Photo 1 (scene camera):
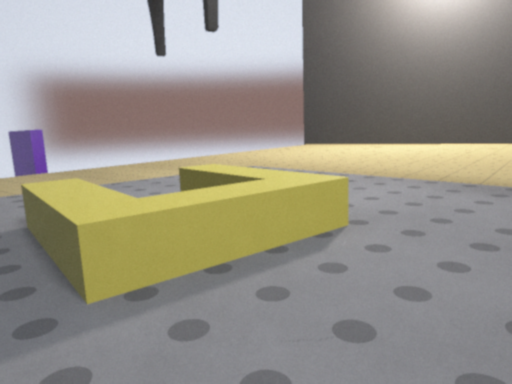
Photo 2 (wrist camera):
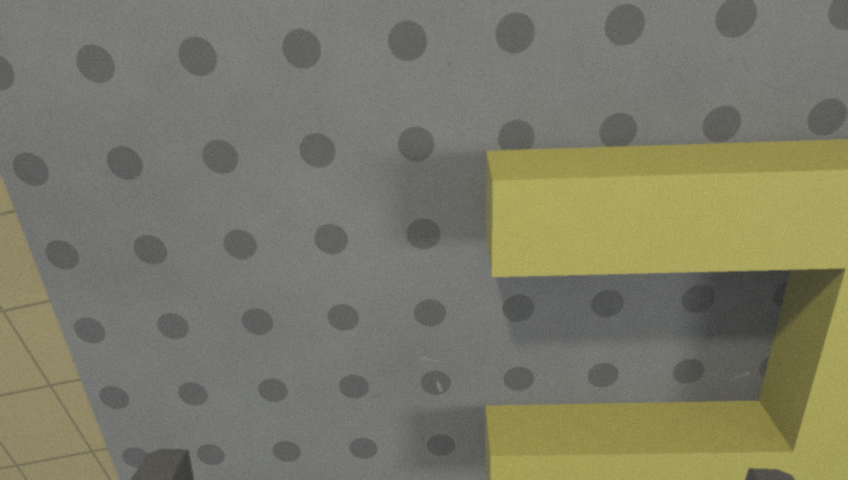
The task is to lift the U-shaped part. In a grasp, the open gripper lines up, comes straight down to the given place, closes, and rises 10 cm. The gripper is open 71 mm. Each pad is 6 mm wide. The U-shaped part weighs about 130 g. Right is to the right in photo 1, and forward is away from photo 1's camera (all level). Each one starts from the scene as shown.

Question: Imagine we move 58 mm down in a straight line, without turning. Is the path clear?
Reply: Yes.

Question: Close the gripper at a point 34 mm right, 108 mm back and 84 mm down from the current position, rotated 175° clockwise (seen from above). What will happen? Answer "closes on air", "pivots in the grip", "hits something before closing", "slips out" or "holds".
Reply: holds

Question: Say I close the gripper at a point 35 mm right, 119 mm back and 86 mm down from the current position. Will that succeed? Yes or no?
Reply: Yes

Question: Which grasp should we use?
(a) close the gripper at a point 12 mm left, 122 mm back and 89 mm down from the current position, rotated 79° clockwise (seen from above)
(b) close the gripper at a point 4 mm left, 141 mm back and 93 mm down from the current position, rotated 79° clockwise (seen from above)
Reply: (a)

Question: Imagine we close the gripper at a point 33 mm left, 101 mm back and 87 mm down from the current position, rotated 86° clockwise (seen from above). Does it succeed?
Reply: Yes
